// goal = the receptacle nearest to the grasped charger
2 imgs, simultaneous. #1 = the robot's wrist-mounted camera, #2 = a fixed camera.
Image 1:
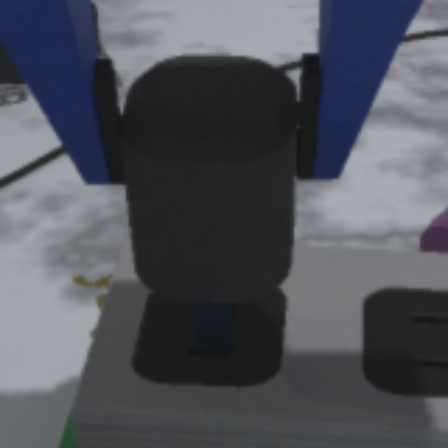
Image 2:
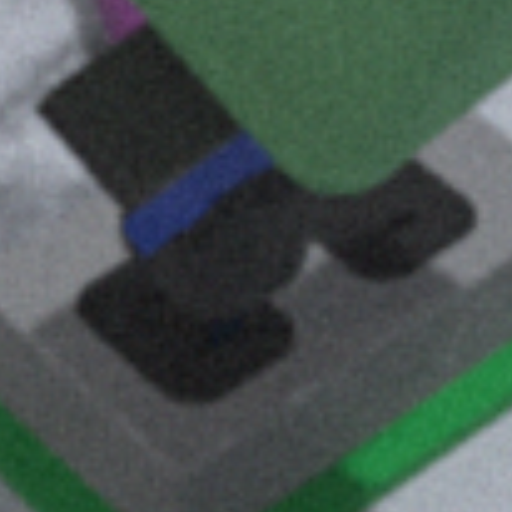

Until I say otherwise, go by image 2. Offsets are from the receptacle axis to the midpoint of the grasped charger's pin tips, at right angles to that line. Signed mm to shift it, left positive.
2 mm

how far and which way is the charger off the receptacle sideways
2 mm right

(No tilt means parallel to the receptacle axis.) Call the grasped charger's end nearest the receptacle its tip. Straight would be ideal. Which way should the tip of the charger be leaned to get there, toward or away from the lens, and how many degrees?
Toward the lens, 7°

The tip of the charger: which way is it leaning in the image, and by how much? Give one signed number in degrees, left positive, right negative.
7°

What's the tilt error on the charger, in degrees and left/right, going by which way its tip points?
7° left

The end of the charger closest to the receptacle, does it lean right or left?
It leans left.

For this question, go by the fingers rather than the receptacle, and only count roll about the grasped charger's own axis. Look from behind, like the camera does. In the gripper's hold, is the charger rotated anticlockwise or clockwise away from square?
It's rotated clockwise by 5 degrees.

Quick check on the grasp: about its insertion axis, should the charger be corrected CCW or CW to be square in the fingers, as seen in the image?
CCW

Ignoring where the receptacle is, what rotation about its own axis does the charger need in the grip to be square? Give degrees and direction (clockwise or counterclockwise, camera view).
5° counterclockwise
